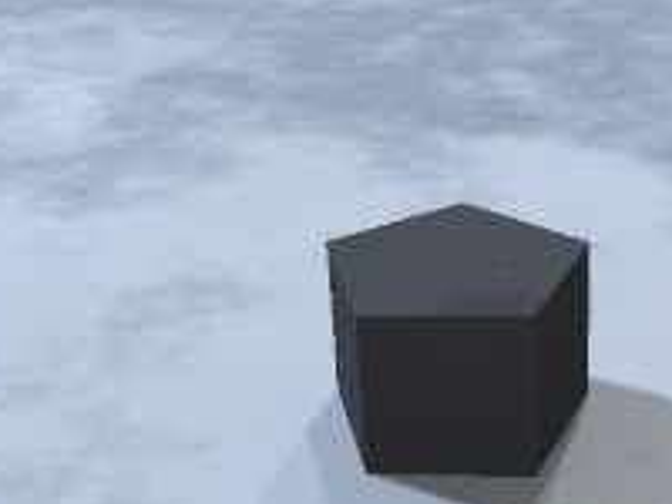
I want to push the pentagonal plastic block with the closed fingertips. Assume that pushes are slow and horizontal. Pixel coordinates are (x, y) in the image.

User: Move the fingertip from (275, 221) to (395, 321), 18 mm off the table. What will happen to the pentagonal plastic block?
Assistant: It slides, and turns counterclockwise by about 25° (seen from above).
